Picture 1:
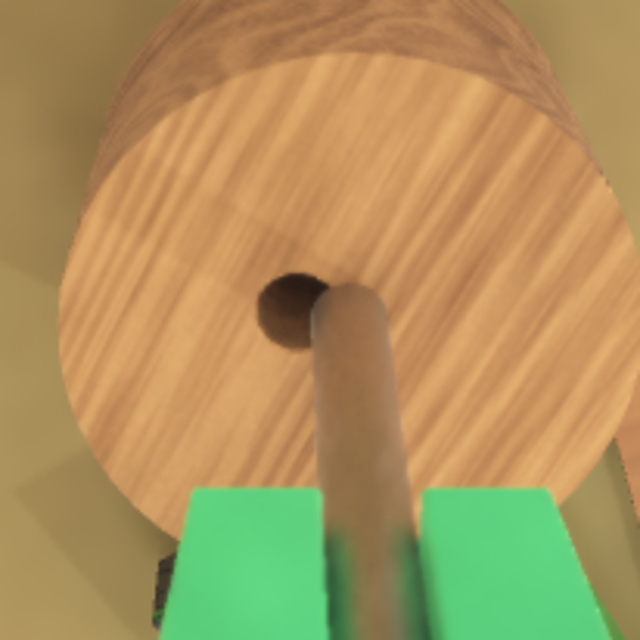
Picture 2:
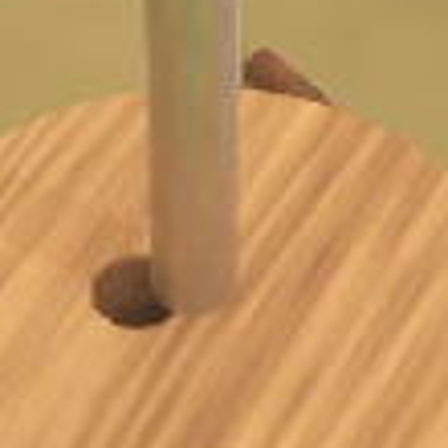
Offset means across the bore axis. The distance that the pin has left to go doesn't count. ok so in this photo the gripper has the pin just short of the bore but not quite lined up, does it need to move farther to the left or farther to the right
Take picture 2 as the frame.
farther to the left

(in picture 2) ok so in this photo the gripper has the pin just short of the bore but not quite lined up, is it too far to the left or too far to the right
too far to the right
